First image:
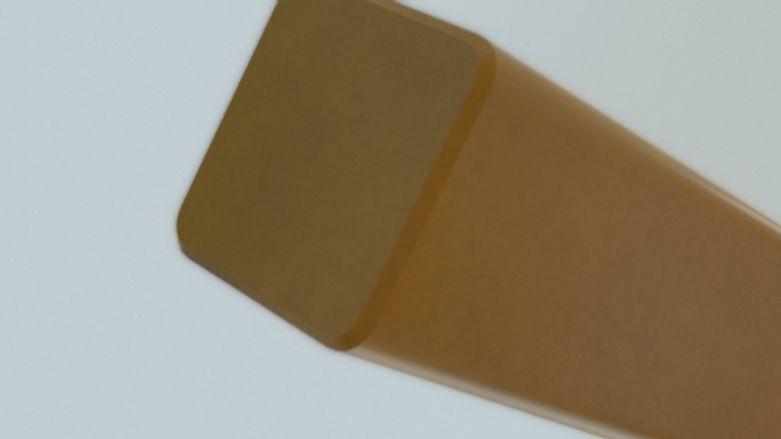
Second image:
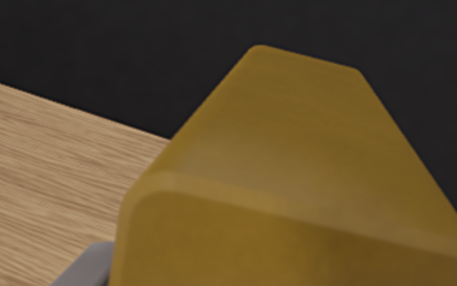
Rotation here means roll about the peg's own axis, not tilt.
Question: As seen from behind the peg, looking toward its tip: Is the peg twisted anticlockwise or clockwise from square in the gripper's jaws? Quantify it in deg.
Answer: 16° clockwise
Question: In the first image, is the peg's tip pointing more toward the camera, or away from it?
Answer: toward
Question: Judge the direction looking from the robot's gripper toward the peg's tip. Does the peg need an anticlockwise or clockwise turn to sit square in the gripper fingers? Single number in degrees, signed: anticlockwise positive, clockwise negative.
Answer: 16
